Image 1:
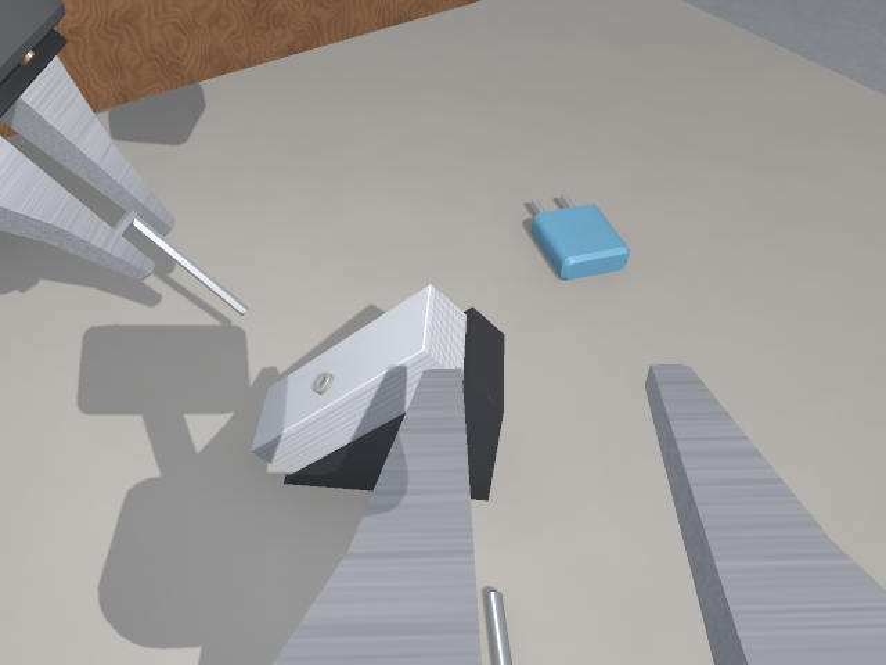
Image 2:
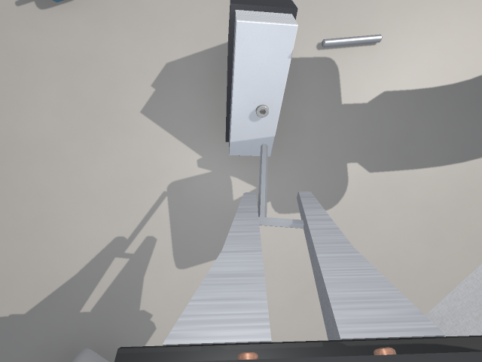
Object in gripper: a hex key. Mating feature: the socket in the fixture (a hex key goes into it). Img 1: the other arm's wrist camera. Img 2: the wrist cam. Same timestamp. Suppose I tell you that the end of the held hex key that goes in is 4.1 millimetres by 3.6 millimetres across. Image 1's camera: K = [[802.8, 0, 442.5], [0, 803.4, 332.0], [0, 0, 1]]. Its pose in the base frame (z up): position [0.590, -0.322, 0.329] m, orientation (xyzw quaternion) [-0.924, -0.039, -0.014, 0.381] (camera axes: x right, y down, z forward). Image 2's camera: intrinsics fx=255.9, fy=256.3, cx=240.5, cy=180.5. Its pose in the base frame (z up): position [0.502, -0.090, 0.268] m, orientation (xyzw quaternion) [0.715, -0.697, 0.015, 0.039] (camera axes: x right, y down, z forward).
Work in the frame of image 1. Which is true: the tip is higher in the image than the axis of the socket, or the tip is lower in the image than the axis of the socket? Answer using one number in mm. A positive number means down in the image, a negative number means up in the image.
-4.9

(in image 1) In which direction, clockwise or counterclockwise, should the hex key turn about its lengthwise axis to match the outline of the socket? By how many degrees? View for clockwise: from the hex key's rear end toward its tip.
Unclear from this view: somewhere between 11° clockwise and 29° counterclockwise. A closer look or another angle would help.

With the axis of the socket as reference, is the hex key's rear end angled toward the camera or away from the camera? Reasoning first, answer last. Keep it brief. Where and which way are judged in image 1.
If it were straight, the hex key would be seen about 72° from end-on
It's seen about 77° from end-on
Its rear end leans 77 - 72 = 5° away from the camera, so its tip points toward the camera
Final answer: Away

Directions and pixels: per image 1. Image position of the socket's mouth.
(320, 381)

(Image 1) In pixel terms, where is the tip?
(245, 312)

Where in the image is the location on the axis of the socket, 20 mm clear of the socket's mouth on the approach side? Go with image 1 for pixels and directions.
(281, 353)

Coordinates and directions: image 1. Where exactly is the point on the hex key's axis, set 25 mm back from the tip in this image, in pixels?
(191, 267)

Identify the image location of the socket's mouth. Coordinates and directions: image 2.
(262, 112)

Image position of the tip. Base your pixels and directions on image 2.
(264, 146)

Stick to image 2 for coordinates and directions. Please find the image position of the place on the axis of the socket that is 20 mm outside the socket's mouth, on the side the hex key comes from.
(265, 129)

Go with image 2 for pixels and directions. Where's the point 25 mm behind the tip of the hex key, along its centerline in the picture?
(263, 178)

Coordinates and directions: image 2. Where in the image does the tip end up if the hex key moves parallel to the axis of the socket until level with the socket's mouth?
(258, 107)

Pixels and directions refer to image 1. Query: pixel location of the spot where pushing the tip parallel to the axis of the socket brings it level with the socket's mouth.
(328, 371)

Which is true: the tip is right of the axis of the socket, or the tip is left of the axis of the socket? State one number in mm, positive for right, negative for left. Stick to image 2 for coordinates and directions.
-2.3

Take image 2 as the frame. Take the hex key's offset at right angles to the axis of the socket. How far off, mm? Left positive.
2.3 mm
